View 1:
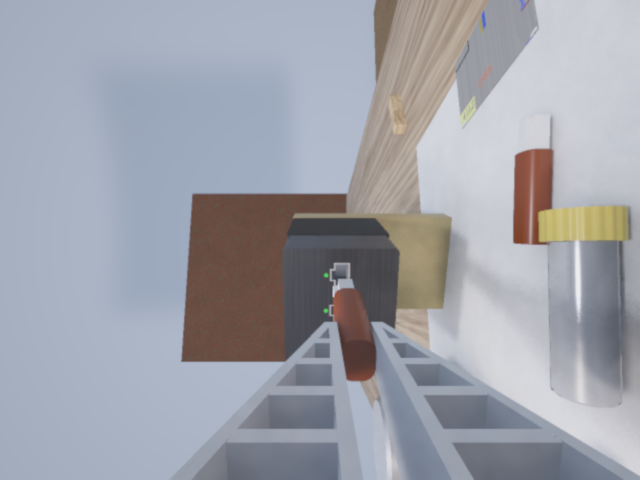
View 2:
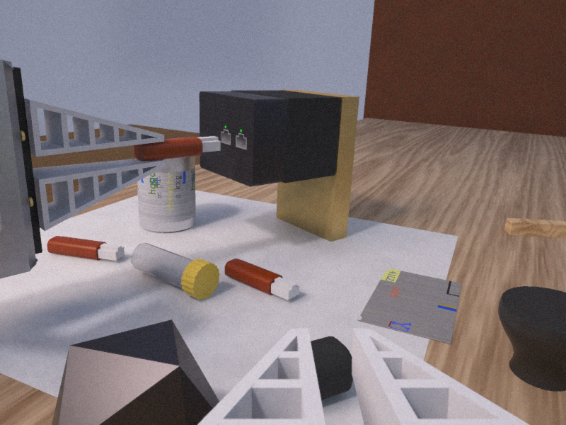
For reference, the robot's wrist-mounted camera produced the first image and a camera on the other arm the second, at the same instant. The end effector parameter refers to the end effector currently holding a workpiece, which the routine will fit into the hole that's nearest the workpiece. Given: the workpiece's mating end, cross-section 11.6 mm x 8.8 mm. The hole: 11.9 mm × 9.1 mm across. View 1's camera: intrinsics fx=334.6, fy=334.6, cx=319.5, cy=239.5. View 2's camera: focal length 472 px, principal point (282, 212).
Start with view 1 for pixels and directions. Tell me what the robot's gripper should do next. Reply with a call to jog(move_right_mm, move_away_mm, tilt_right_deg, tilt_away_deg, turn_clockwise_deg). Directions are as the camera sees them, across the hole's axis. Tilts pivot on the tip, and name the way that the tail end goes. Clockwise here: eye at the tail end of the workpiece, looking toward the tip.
jog(0.0, 0.0, 0, 0, 0)
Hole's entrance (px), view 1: (341, 275)
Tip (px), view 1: (344, 290)
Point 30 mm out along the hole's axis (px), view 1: (346, 298)
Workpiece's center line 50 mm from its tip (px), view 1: (355, 349)
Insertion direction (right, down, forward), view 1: [0.00, -0.25, 0.97]
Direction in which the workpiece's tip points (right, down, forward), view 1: [0.00, -0.24, 0.97]
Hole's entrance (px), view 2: (241, 142)
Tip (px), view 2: (216, 144)
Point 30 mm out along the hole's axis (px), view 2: (205, 145)
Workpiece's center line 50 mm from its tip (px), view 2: (148, 150)
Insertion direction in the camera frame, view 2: [0.77, -0.16, 0.61]
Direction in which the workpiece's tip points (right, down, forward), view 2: [0.77, -0.16, 0.61]
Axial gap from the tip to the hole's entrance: 21.0 mm
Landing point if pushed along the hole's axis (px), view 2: (241, 142)
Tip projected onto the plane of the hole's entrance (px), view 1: (341, 275)
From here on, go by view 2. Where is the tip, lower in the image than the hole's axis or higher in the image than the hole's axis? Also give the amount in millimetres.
0.0 mm
